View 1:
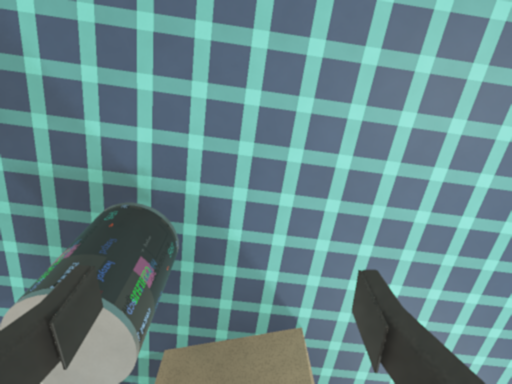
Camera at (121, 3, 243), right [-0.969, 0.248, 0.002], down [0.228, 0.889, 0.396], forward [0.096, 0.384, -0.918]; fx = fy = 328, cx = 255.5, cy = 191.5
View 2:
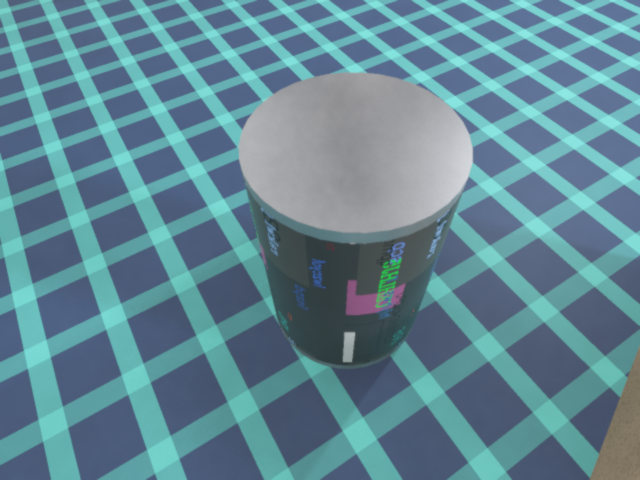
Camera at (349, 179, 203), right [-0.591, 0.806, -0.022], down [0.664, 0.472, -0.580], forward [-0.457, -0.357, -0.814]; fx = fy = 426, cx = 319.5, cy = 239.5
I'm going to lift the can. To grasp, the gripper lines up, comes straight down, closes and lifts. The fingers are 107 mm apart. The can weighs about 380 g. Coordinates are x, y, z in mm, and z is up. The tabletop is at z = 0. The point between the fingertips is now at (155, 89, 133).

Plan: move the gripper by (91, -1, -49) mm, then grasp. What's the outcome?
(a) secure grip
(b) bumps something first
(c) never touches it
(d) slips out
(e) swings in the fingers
d
